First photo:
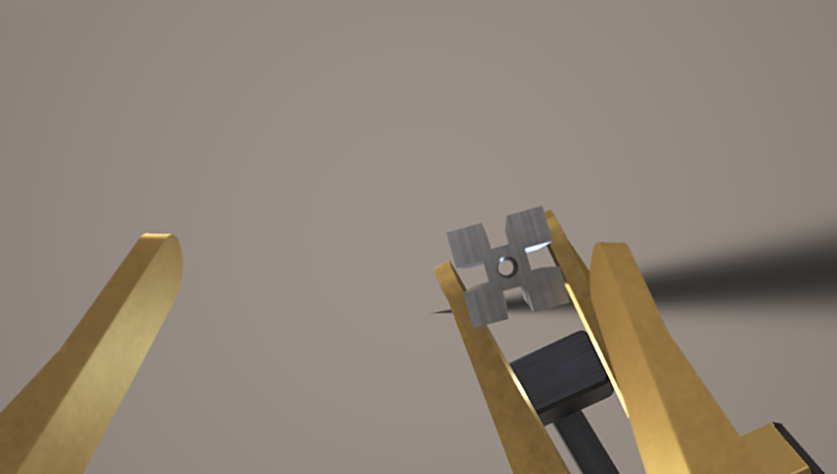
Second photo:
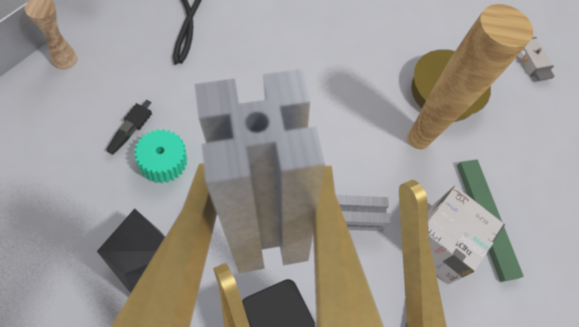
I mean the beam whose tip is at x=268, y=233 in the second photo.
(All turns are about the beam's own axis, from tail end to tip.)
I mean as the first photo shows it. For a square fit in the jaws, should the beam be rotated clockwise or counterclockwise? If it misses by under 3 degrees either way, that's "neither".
counterclockwise
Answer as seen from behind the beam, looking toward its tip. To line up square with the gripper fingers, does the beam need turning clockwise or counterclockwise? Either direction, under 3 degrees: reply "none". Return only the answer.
clockwise
